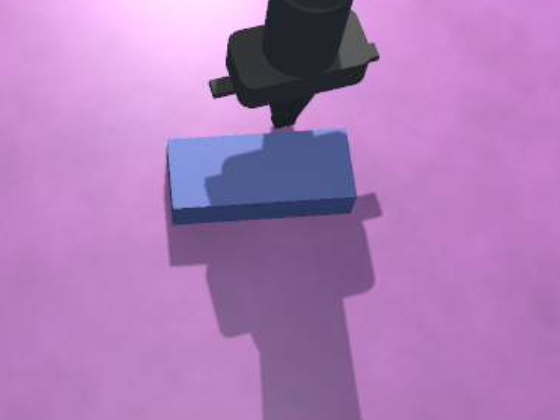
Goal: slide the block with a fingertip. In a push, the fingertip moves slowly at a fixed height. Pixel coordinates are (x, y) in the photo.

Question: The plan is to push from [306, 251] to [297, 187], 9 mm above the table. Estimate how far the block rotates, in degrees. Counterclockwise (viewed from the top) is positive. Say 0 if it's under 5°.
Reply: 18
